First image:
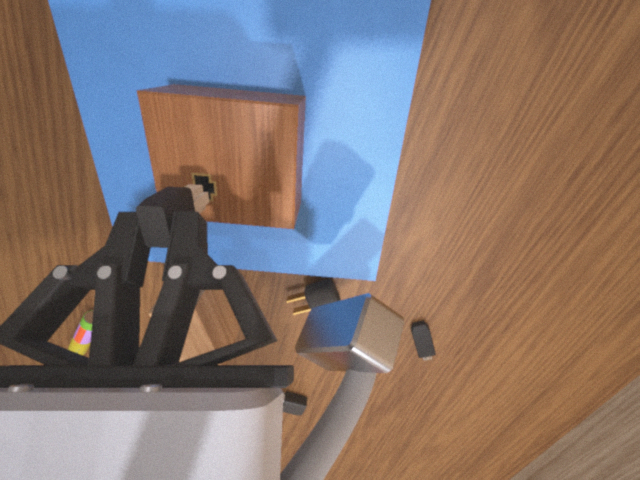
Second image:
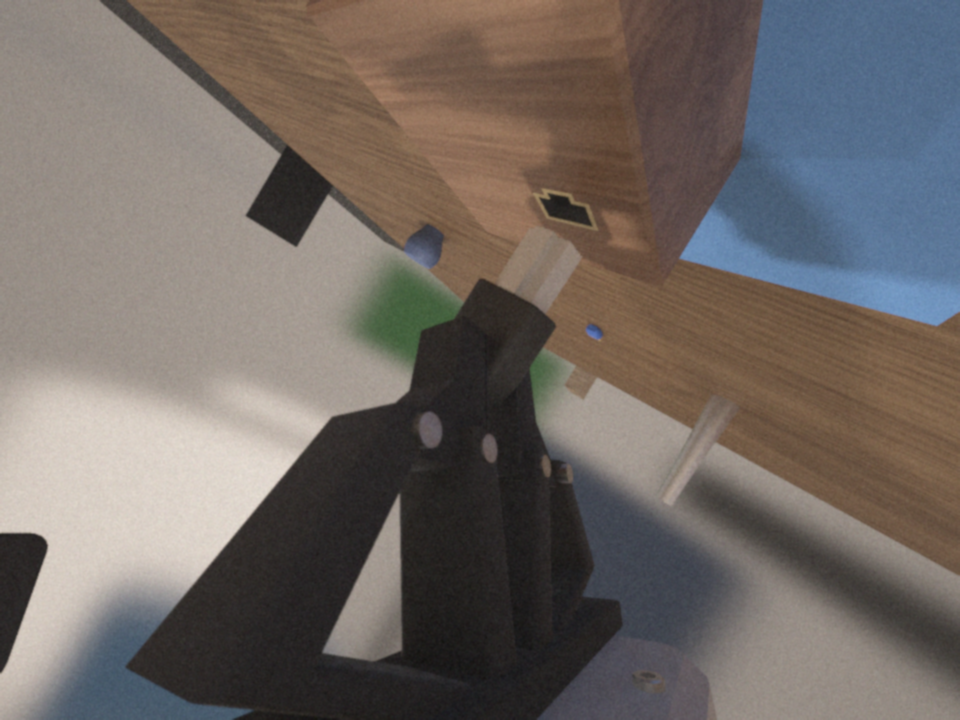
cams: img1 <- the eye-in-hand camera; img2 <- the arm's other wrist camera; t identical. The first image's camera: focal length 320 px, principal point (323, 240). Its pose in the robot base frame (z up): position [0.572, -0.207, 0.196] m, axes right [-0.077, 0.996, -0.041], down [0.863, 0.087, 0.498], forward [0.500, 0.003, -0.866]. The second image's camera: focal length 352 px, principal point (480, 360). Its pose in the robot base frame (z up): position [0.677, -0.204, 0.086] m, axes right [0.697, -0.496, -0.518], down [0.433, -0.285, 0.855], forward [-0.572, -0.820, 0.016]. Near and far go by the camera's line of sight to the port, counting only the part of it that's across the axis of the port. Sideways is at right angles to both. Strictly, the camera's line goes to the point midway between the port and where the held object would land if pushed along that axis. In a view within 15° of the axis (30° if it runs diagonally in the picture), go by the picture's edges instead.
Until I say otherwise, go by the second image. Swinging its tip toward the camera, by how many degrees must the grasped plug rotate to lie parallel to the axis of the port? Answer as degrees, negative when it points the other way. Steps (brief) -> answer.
Tip at (555, 241)
20 mm back along its center line: (506, 319)
If it were straight, that would be at (508, 320)
The difference has a component of 0.8 px away from the camera
At about 0.55 px/mm, that's 0.8 / 0.55 = 1.5 mm
Its back end leans asin(1.5 / 20) = 4° that way, so its tip points toward the camera
So: -4

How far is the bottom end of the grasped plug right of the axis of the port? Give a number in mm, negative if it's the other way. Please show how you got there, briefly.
Tip at (555, 241), port at (565, 211)
Gap along the axis ≈ 7.1 mm
Pushed straight in, it lands at (572, 213)
Its miss has a component of 7.1 px right
Scale that way ≈ 4.55 px/mm
Offset = 7.1 / 4.55 = 1.6 mm
So: 1.6

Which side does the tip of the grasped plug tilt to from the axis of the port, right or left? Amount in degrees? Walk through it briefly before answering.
Tip at (555, 241)
20 mm back along its center line: (506, 319)
If it were straight, that would be at (508, 320)
The difference has a component of 2.4 px left
At about 4.51 px/mm, that's 2.4 / 4.51 = 0.5 mm
Its back end leans asin(0.5 / 20) = 1° that way, so its tip points right
So: 1° right
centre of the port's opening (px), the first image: (202, 187)
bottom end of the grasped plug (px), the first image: (197, 196)
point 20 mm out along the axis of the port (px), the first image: (185, 203)
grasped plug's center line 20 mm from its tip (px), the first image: (176, 211)
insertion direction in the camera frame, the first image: [0.04, -0.50, 0.87]
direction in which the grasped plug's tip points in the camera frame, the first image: [0.08, -0.44, 0.90]
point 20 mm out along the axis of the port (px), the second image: (518, 289)
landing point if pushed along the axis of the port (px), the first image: (203, 191)

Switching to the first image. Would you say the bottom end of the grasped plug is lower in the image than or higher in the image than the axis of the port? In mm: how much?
1.3 mm lower

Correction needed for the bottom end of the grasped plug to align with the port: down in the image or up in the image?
up
